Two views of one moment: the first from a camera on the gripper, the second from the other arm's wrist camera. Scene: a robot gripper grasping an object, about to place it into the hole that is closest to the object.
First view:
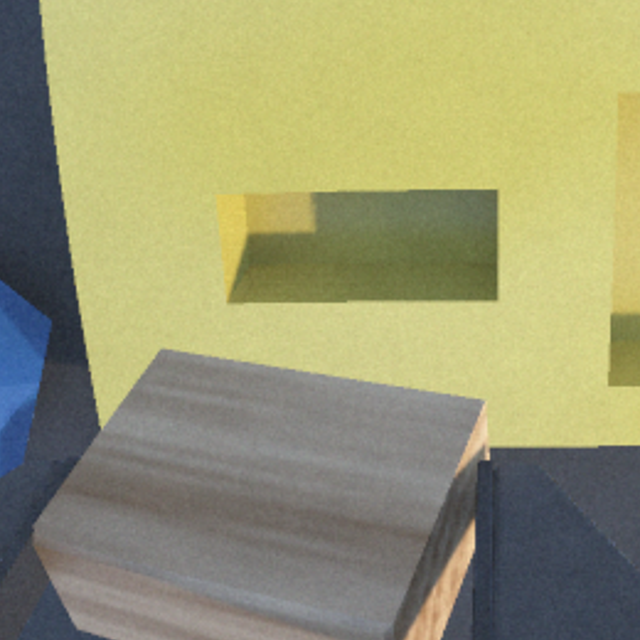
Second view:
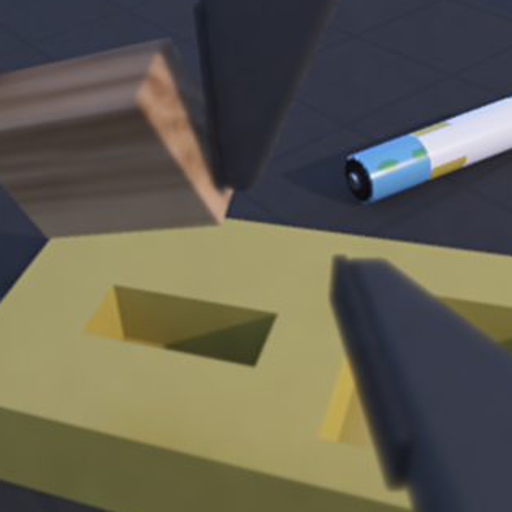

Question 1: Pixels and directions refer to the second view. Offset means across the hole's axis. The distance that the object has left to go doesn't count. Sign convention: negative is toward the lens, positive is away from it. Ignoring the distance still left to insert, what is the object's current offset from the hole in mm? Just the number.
-4.9
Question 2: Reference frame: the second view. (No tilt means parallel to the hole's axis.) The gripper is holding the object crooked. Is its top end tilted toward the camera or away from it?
toward
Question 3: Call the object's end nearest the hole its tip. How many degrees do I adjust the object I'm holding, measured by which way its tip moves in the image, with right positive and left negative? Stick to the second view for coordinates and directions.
-21°
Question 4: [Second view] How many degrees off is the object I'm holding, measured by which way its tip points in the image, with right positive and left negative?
21°
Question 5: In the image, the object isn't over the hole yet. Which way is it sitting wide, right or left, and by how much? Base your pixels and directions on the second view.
Left, 2.2 mm
